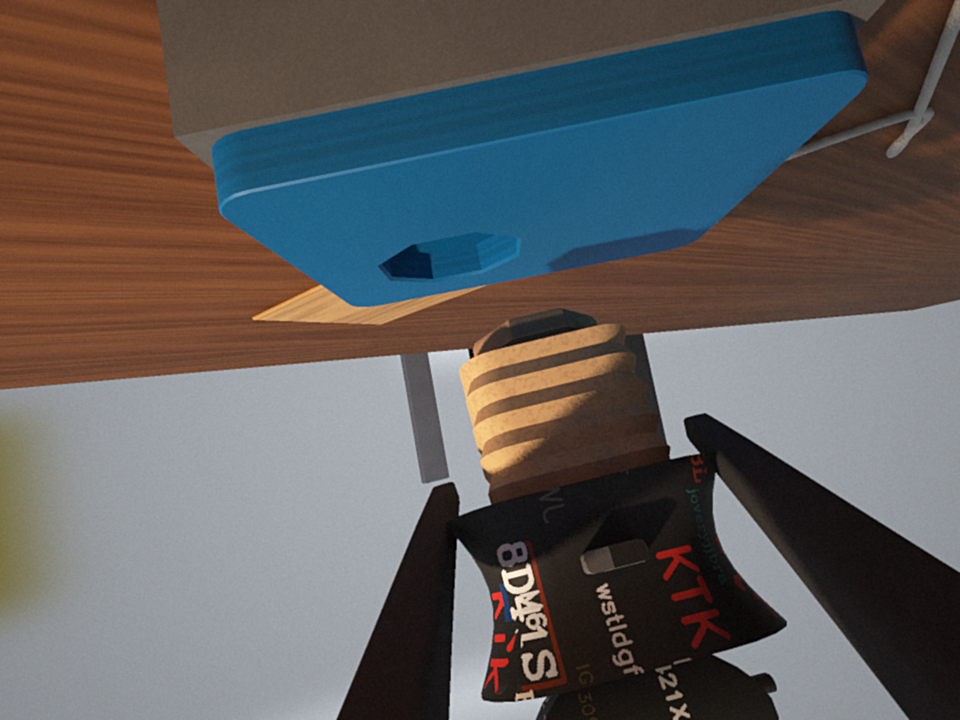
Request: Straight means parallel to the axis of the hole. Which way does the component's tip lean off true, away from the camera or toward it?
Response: Away

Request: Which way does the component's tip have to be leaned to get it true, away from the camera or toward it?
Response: Toward

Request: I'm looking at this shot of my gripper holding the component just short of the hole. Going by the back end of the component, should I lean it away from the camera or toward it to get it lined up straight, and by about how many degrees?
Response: Away from the camera, 16°

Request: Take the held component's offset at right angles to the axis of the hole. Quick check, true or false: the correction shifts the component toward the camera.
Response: True

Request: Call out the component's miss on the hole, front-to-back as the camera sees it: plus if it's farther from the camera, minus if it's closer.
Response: +6.5 mm

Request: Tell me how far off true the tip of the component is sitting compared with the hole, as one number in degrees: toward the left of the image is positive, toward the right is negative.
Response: 4°

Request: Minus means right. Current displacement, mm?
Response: -15.4 mm

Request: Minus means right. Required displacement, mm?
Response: 15.4 mm

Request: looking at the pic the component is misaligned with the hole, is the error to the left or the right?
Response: to the right
